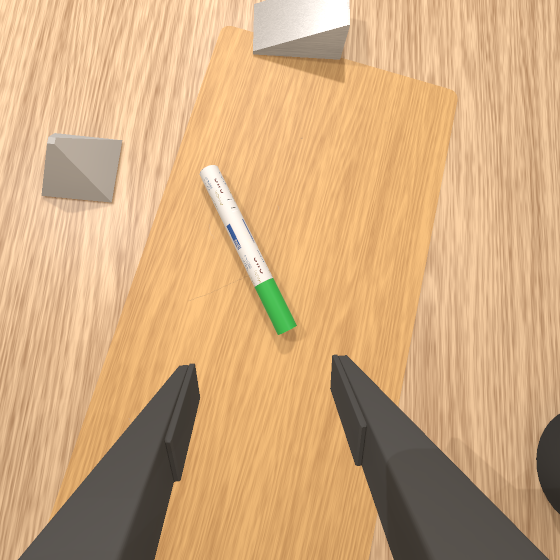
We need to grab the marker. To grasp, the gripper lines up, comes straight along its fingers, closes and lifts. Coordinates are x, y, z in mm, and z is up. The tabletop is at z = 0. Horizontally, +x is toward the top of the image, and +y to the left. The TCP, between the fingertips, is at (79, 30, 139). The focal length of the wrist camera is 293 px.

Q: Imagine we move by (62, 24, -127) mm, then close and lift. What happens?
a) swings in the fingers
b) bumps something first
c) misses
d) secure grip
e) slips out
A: b

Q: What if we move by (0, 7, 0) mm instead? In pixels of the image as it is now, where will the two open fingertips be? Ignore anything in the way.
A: (174, 381) and (309, 372)

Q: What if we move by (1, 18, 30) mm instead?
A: (69, 406) and (276, 392)

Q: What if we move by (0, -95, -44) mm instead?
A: (426, 359) and (508, 354)

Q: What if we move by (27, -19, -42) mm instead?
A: (262, 299) and (348, 295)

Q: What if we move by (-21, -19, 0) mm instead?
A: (260, 455) and (394, 444)

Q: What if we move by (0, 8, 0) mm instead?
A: (169, 381) and (304, 373)

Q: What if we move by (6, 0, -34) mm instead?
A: (216, 348) and (312, 343)

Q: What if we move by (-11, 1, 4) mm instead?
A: (189, 424) and (330, 413)
